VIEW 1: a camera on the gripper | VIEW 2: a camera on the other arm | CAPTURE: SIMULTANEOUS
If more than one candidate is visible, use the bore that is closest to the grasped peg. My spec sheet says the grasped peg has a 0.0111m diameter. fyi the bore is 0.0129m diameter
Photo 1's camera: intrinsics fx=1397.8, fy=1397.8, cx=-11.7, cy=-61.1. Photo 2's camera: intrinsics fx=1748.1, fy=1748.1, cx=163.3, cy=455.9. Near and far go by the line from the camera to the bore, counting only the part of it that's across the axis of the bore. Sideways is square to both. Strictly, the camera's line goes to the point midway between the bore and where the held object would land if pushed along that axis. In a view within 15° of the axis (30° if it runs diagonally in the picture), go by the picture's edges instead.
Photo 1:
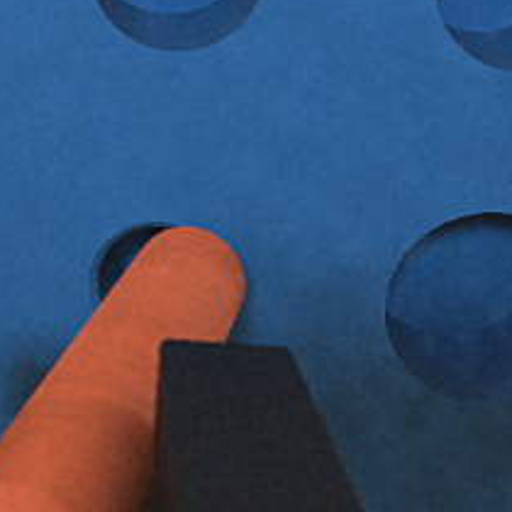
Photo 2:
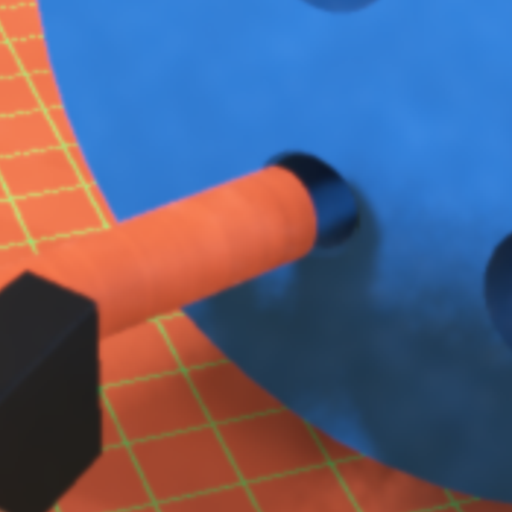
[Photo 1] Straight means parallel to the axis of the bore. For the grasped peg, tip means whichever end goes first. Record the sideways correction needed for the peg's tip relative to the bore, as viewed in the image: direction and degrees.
Left, 13°

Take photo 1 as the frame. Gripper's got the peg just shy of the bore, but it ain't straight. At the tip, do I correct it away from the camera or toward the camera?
Toward

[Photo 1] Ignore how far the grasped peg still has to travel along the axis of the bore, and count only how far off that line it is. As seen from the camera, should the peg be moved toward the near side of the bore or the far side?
far

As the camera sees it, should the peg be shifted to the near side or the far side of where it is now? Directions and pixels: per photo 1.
the far side

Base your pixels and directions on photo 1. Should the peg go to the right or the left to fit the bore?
It should go to the left.

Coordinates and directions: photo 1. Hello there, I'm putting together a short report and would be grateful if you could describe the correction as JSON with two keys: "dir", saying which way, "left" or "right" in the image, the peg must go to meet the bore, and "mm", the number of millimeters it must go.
{"dir": "left", "mm": 3.4}
